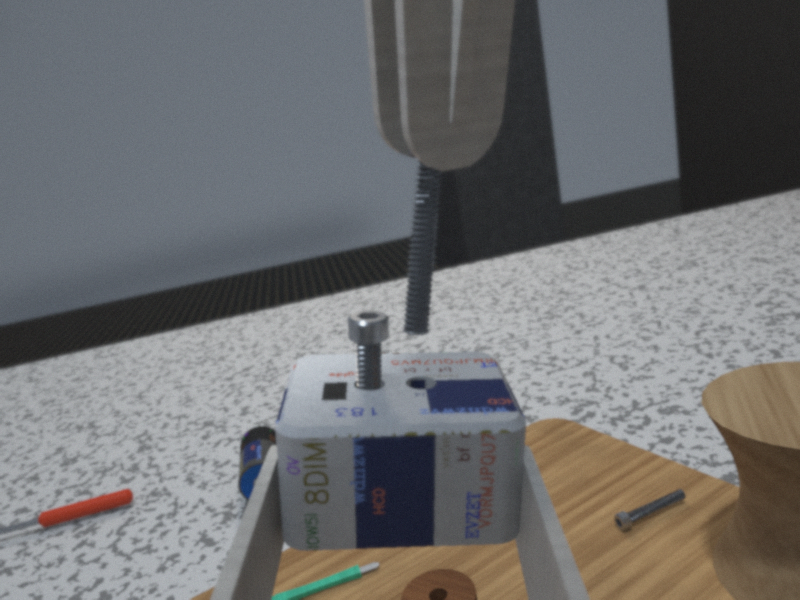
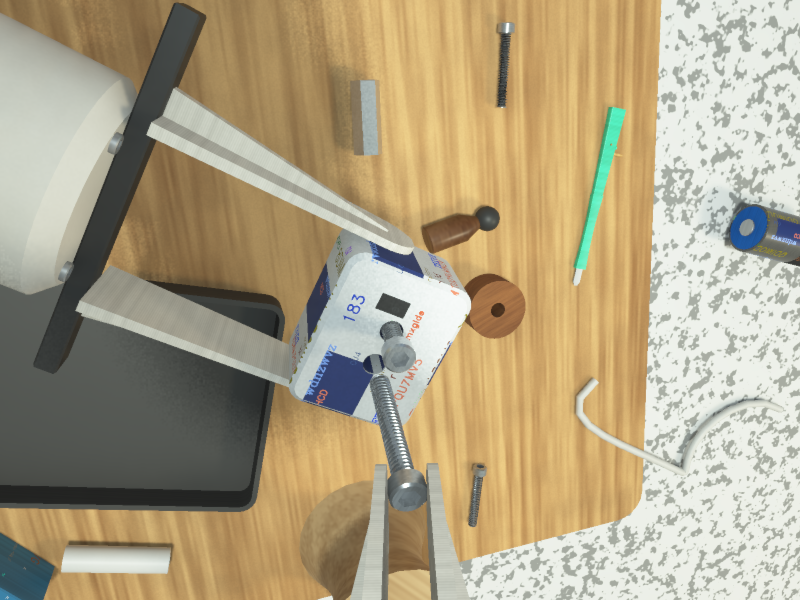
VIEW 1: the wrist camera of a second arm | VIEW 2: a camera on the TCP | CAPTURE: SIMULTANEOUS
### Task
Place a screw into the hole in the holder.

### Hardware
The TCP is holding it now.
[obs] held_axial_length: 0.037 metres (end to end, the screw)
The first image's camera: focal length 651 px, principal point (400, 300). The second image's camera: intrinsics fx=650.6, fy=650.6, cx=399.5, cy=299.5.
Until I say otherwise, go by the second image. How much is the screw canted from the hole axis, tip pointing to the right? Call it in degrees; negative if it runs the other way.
-1
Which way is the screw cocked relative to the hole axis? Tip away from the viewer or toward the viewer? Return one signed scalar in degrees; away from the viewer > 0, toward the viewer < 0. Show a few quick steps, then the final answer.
If it were straight, the screw would be seen about 33° from end-on
It's seen about 39° from end-on
Its back end leans 39 - 33 = 6° away from the viewer, so its tip points toward the viewer
Answer: -6
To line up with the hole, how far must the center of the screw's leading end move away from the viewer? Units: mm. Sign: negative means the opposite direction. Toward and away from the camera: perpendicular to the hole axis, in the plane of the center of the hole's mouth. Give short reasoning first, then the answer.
The second image: tip at (379, 381), hole at (374, 364)
The first image: tip at (415, 332), hole at (421, 382)
Let g be the gap along the axis, d the offset away from the second image's camera, and s the offset to the right in the second image
s ≈ 0.2 mm
In the second image it looks 4.4 mm out along the axis: 0.51 g + 0.86 d = 4.4
In the first image it looks 9.4 mm out along the axis: 0.91 g + 0.28 d + 0.32 s = 9.4
Solving: g = 10.6 mm, d = -1.2 mm
Answer: 1.2
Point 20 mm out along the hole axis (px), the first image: (421, 283)
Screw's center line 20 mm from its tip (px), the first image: (424, 225)
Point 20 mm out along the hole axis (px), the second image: (384, 408)
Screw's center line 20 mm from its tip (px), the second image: (394, 439)
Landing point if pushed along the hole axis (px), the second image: (374, 359)
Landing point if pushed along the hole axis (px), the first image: (415, 384)
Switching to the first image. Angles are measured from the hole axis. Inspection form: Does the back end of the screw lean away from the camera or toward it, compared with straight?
The back end leans 5° away from the camera.
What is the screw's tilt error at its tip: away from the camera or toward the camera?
The tip is off by 5° toward the camera.
